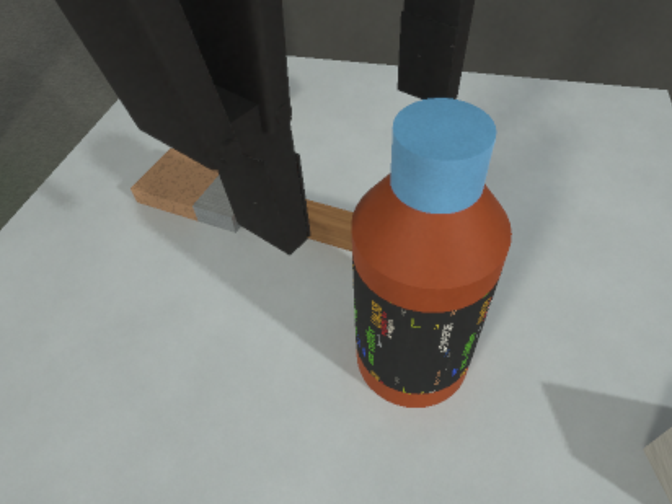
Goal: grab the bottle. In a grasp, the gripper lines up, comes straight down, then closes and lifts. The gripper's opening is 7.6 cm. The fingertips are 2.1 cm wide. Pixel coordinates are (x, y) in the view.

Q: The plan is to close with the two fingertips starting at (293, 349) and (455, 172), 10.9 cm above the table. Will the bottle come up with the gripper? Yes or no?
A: No
